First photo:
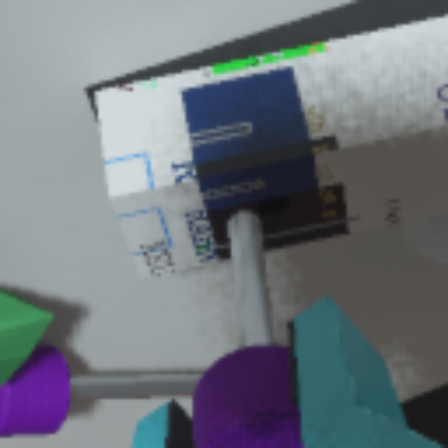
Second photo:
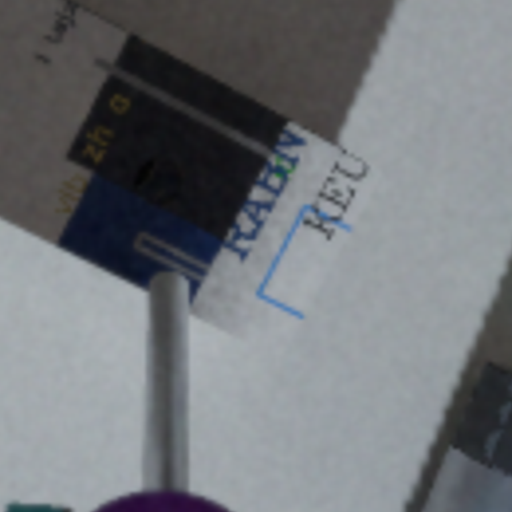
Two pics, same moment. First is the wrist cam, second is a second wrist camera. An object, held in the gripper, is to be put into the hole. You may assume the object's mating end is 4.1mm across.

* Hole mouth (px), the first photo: (273, 206)
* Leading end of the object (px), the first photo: (244, 224)
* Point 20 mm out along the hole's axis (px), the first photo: (301, 335)
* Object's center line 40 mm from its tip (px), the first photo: (266, 423)
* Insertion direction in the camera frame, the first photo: [-0.16, -0.78, 0.60]
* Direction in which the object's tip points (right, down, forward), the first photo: [-0.04, -0.42, 0.91]
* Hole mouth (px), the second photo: (159, 182)
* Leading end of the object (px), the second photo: (168, 287)
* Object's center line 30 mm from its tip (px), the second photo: (164, 498)
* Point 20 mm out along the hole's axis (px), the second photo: (202, 209)
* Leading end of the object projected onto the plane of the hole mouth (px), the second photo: (155, 274)
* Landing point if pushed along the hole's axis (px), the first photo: (235, 179)

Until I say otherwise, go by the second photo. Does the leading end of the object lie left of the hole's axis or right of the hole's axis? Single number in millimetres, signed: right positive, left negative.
-0.4

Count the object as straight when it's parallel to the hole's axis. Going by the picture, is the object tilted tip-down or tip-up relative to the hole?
tip-up

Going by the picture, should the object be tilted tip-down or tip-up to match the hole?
tip-down

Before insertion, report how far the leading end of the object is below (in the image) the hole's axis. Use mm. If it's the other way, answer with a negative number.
9.8

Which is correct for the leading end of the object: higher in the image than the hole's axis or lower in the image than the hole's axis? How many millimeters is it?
Lower, 9.8 mm

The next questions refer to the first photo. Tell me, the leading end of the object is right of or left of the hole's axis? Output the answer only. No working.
Left

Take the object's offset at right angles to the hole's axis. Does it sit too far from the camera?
No.

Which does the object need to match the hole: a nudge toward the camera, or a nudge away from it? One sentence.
It needs a nudge away from the camera.
